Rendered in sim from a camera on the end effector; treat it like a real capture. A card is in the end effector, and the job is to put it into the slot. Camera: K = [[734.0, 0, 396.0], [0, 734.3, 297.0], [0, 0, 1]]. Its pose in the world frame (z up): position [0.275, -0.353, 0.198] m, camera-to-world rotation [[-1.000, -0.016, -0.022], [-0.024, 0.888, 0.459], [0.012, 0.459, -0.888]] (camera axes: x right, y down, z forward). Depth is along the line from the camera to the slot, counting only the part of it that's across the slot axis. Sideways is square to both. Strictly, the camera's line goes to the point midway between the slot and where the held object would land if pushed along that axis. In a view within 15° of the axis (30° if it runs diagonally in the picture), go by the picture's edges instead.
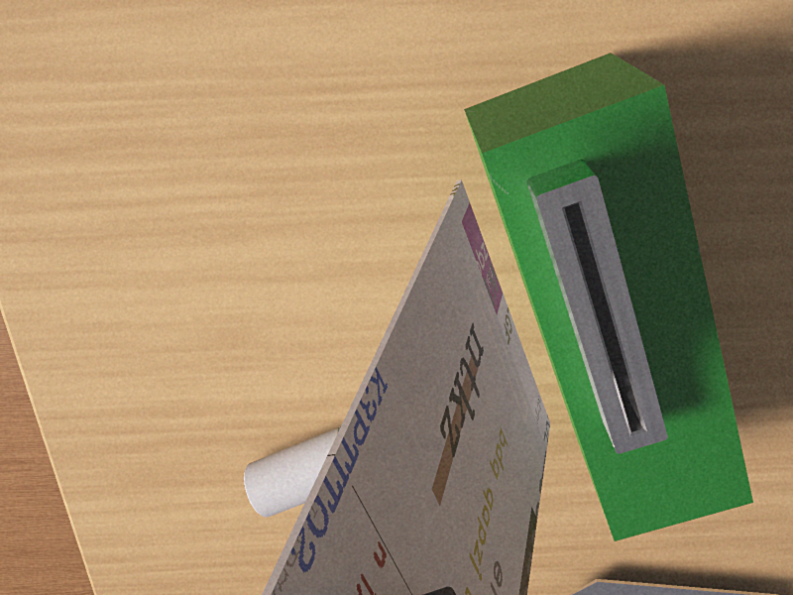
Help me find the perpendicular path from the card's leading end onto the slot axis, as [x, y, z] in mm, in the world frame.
[-22.7, 9.1, 0.0]
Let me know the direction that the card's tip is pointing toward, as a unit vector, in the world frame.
[-0.27, -0.12, -0.96]
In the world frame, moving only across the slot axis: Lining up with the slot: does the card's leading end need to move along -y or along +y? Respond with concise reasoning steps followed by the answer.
Move right ≈ 16.0 mm, along [-0.89, -0.45, 0.00]
Move farther from the camera ≈ 18.4 mm, along [-0.45, 0.89, 0.00]
y: 16.0 × -0.45 + 18.4 × 0.89 = 9.2 mm
Final answer: +y
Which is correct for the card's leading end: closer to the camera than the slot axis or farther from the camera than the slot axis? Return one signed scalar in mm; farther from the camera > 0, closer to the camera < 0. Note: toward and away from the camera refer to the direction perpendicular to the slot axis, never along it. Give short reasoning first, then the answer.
Tip at (507, 311), slot at (607, 328)
Gap along the axis ≈ 10.6 mm
Pushed straight in, it lands at (499, 286)
Its miss has a component of 80.2 px closer to the camera
Scale that way ≈ 4.35 px/mm
Offset = 80.2 / 4.35 = 18.4 mm
Final answer: -18.4
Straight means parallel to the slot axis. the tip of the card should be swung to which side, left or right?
left
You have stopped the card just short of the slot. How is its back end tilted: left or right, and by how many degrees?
Left, 17°
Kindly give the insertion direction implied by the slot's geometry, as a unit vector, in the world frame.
[0.00, 0.00, -1.00]
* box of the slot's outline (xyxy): [564, 204, 644, 433]
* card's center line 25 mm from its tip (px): (485, 401)
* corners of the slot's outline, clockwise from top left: (564, 209), (579, 204), (644, 430), (631, 433)
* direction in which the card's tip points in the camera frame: [0.26, -0.54, 0.80]
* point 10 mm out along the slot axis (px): (621, 354)
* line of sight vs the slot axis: 34°
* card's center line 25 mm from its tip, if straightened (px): (531, 390)
